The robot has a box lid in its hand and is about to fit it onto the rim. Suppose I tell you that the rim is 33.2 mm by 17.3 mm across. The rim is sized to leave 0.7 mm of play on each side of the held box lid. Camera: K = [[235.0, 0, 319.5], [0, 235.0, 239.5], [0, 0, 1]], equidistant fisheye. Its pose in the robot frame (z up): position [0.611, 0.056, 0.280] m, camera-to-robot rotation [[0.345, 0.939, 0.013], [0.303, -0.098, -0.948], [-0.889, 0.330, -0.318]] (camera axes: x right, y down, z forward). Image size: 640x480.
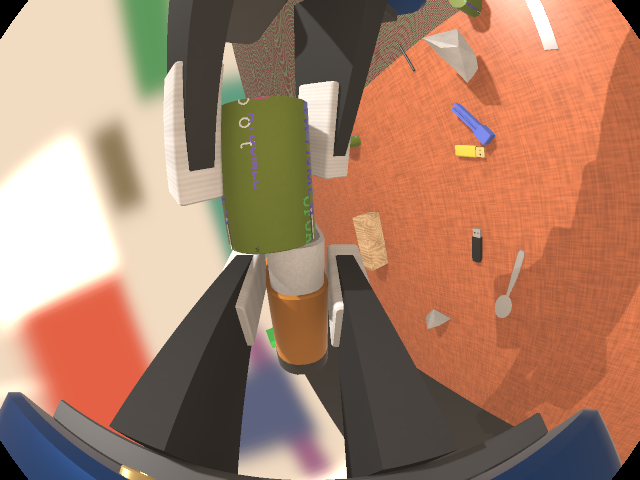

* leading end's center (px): (272, 229)
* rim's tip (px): (291, 227)
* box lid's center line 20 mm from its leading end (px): (265, 163)
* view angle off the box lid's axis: 74°
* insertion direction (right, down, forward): [0.00, 0.92, 0.39]
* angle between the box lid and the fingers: 11°
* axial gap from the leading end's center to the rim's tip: 2 mm
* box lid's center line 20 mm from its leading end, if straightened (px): (267, 163)
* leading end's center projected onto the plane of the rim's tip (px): (272, 234)
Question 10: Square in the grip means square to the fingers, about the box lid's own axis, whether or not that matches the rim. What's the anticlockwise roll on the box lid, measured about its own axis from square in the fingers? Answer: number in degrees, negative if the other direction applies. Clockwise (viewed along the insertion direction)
-32
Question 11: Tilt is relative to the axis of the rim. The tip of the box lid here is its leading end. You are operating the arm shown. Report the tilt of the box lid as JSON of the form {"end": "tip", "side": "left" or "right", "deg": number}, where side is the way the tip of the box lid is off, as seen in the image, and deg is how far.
{"end": "tip", "side": "right", "deg": 2}
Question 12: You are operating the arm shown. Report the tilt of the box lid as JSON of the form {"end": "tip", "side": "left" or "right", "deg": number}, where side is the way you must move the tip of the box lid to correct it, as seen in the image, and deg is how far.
{"end": "tip", "side": "left", "deg": 2}
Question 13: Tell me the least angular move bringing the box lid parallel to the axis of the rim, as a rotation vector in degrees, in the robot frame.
[0, -1, -4]
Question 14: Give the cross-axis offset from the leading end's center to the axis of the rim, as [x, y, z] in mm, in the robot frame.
[-0.3, -3.3, -7.2]
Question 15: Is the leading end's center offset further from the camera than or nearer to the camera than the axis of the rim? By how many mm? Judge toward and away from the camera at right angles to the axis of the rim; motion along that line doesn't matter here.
5 mm nearer
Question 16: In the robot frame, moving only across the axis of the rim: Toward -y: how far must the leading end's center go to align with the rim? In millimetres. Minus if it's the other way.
3
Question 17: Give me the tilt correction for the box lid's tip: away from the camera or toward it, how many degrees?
Away from the camera, 4°
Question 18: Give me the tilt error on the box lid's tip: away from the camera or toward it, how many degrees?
Toward the camera, 4°
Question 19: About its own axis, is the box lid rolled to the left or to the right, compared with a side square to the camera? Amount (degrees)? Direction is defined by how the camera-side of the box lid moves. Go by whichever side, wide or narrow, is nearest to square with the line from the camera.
1° left
